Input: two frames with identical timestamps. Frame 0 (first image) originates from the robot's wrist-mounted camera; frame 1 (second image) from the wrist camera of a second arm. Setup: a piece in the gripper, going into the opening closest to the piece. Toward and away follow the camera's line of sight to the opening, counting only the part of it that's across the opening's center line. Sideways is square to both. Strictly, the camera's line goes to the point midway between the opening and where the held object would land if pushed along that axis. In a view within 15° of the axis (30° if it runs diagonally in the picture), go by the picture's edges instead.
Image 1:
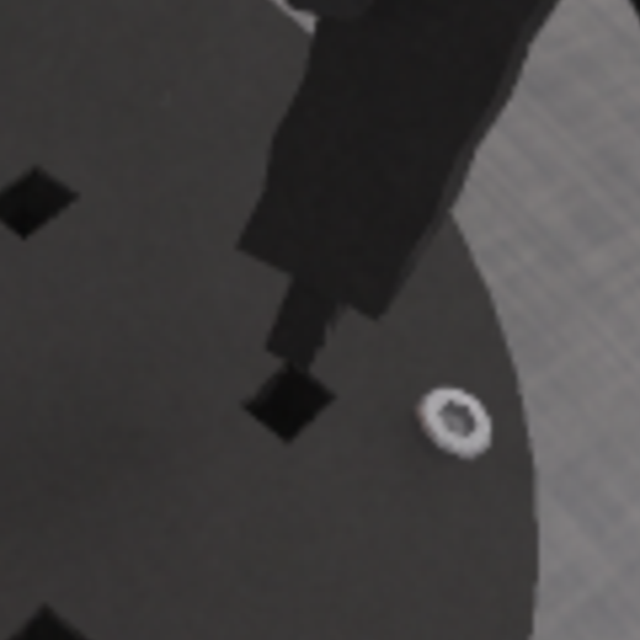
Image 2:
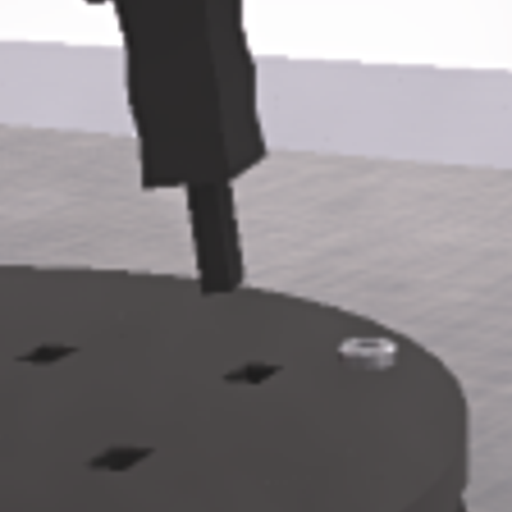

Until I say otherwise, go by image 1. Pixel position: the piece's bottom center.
[300, 337]
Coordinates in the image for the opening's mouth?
[289, 400]
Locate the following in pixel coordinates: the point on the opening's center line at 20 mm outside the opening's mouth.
[394, 247]
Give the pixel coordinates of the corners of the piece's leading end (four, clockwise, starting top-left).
[295, 302], [337, 324], [306, 373], [262, 350]
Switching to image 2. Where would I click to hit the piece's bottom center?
[223, 287]
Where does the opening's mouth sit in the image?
[251, 373]
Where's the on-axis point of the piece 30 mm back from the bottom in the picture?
[182, 10]
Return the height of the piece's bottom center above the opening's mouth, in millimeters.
10 mm
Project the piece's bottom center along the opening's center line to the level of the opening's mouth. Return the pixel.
[228, 380]
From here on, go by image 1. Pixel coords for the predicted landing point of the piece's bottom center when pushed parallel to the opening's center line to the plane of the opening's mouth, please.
[252, 413]
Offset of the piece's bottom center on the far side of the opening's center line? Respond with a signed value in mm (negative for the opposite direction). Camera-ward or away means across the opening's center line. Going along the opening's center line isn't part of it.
-3
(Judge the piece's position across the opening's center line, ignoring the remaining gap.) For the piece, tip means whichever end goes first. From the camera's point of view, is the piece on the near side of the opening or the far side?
The near side.
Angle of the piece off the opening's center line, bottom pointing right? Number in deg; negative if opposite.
6
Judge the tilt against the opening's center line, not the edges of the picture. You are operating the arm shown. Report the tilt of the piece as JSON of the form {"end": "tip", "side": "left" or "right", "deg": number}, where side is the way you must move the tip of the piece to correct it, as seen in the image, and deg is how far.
{"end": "tip", "side": "left", "deg": 6}
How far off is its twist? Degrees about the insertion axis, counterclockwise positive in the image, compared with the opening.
+10
